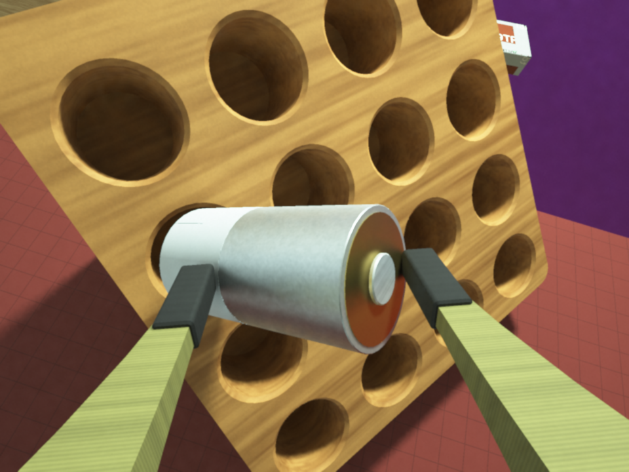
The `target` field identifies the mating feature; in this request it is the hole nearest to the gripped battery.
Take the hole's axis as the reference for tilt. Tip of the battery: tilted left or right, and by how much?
Left by 27°
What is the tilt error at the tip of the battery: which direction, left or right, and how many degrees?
Left, 27°
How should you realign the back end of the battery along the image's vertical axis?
Tilt it down
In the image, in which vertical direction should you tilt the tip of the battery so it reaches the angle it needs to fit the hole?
Up
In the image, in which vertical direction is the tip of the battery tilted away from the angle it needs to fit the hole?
Down
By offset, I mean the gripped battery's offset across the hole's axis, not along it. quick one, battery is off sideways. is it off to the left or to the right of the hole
to the left
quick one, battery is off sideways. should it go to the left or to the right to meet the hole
to the right
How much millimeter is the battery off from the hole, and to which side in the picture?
1 mm to the left
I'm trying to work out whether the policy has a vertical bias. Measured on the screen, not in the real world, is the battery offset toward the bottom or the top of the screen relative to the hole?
Top
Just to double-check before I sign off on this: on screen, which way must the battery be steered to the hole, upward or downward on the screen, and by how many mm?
Downward, 2 mm
